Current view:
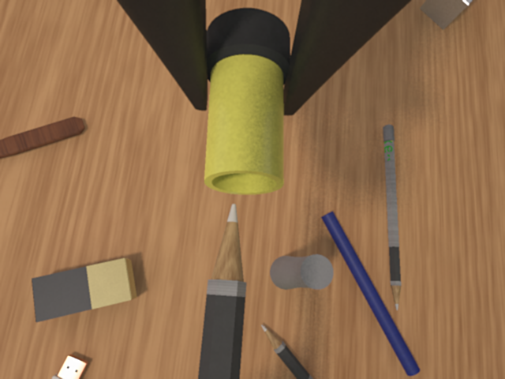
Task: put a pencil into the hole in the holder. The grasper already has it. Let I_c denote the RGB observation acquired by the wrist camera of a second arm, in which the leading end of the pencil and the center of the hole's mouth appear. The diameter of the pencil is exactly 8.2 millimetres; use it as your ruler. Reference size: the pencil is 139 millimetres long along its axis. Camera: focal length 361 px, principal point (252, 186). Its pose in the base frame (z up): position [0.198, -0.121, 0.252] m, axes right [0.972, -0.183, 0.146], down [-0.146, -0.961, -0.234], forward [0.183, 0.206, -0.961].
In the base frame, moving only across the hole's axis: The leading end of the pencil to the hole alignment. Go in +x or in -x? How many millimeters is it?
+x, 0.6 mm
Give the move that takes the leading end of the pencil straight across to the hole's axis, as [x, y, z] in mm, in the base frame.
[0.6, 0.7, 14.2]
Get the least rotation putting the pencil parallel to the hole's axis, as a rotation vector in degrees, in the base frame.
[0, 0, 3]
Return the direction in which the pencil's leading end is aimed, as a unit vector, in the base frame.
[0.26, 0.96, -0.05]
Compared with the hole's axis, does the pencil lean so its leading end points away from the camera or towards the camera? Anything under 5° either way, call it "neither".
neither
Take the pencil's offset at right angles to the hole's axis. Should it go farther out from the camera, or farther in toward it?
Farther in toward the camera, 14.1 mm.
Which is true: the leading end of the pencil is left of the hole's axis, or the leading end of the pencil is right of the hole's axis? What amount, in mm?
Left, 1.9 mm
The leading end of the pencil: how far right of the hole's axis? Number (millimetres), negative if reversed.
-1.9
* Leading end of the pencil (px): (234, 204)
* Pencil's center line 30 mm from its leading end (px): (221, 349)
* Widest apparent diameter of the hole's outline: 65 px
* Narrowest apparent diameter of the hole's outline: 20 px
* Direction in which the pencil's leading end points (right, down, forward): [0.07, -0.95, 0.30]
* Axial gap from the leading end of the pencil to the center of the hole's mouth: 0.4 mm
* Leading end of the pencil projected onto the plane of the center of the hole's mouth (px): (234, 202)
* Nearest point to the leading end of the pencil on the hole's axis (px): (244, 186)
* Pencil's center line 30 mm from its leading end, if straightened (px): (228, 349)
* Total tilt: 3°
